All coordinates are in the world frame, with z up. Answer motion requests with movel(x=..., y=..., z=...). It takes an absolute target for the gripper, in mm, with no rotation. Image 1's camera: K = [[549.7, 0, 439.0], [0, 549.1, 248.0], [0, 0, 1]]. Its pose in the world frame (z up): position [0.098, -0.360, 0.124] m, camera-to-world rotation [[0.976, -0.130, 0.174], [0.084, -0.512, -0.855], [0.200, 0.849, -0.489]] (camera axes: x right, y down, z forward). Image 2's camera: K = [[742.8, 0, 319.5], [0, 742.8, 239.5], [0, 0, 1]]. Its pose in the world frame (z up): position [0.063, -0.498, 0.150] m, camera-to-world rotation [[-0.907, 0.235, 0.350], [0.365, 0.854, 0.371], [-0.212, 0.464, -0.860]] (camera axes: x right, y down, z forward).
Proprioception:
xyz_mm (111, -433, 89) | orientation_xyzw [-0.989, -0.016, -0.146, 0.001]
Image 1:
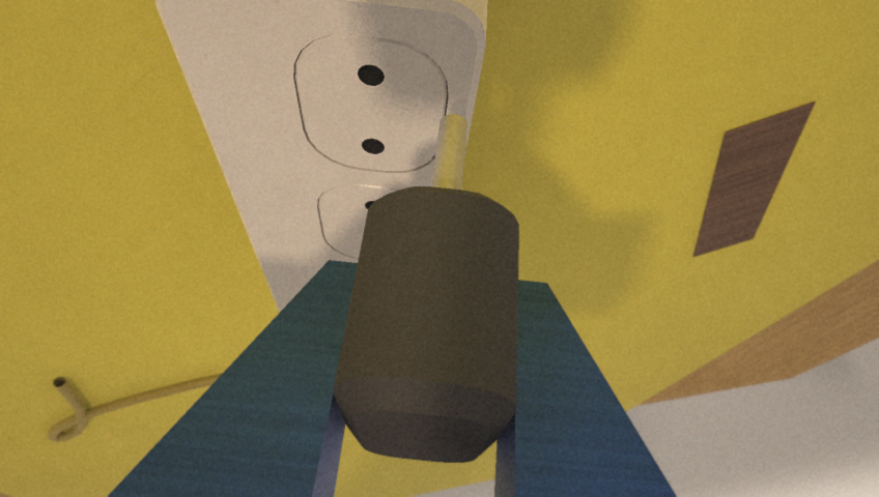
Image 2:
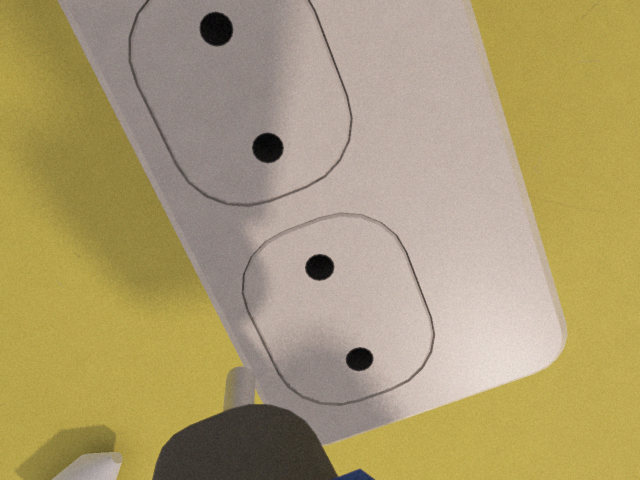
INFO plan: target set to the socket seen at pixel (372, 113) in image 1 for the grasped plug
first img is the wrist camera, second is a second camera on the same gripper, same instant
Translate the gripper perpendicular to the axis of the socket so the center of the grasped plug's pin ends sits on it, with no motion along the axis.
movel(x=96, y=-439, z=85)
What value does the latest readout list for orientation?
[-0.989, -0.016, -0.146, 0.001]
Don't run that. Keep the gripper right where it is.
movel(x=111, y=-433, z=89)
